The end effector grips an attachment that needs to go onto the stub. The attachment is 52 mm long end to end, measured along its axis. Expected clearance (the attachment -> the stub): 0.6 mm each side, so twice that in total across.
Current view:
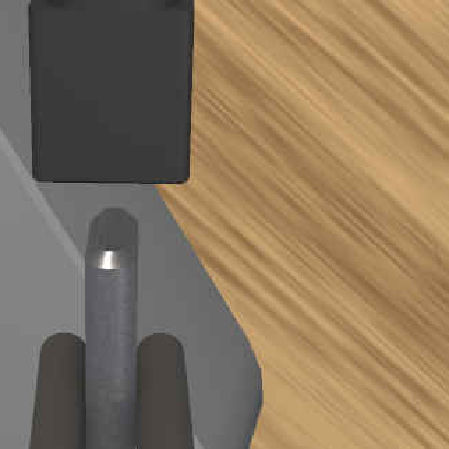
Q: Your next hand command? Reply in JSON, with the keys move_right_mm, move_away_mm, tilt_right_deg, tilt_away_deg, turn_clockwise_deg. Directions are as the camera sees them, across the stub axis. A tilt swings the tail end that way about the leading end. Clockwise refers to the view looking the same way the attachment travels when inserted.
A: {"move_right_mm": -0.2, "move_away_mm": 0.4, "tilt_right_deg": 0, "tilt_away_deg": 0, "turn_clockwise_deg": 0}
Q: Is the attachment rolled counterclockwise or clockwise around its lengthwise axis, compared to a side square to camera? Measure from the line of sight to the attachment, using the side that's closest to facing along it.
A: clockwise
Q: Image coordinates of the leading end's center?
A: x=115, y=143
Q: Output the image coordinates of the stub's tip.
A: x=112, y=228
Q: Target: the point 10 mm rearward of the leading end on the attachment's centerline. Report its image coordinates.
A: x=115, y=42
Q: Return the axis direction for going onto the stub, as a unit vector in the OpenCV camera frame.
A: [0.00, 0.89, 0.45]
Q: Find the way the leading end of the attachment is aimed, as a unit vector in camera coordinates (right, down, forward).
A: [0.00, 0.89, 0.45]
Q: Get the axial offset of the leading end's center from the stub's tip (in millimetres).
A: 9.1 mm
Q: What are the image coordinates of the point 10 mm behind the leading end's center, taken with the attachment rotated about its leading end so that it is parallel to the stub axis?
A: x=115, y=42
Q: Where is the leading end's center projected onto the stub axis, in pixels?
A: x=113, y=142
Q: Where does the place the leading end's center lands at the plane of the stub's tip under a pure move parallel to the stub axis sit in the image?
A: x=114, y=229
